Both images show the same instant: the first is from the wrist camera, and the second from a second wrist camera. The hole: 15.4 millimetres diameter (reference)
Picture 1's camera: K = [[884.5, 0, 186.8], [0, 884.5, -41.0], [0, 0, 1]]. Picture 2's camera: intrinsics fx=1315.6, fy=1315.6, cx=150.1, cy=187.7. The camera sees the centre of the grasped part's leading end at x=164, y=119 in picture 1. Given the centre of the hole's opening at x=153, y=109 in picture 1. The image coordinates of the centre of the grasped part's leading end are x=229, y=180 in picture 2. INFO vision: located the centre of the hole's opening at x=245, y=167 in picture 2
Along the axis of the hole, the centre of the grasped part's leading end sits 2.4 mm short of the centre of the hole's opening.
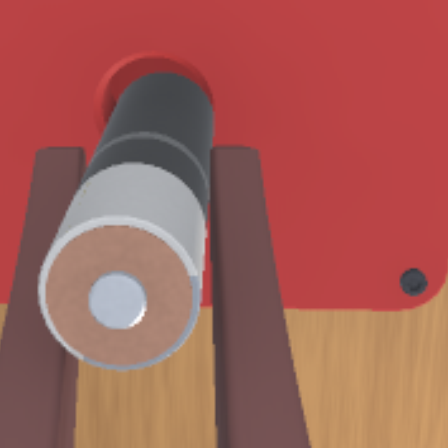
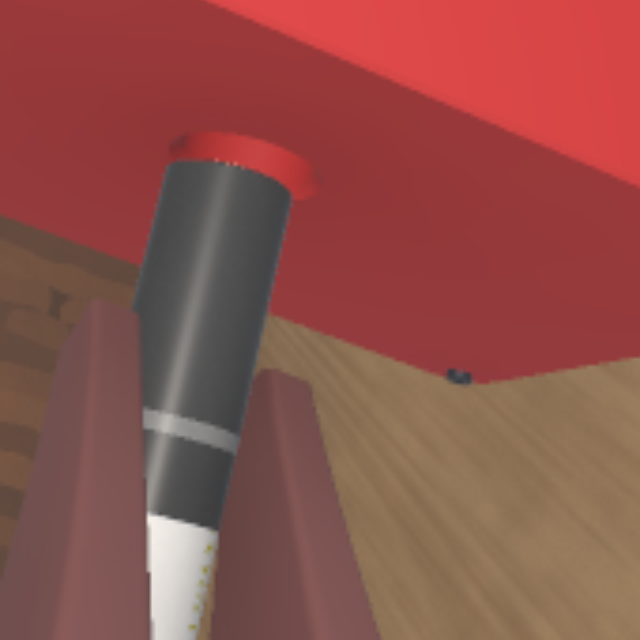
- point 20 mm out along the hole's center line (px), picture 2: x=201, y=337
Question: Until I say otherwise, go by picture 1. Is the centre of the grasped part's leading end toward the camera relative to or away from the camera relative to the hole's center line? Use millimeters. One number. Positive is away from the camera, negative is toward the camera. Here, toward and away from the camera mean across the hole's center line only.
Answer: 0.5
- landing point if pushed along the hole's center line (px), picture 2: x=234, y=161
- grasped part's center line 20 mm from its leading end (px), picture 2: x=188, y=357
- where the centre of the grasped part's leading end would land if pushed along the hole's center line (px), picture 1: x=164, y=113
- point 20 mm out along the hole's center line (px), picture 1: x=146, y=167
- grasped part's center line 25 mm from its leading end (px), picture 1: x=147, y=186
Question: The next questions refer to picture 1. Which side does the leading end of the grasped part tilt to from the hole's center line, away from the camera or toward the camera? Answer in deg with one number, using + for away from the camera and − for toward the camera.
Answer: 3
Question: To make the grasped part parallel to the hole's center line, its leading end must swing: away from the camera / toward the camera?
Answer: toward
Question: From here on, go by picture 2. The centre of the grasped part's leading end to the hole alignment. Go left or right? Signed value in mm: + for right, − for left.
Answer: 1.3
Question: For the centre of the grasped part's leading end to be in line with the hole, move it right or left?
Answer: right
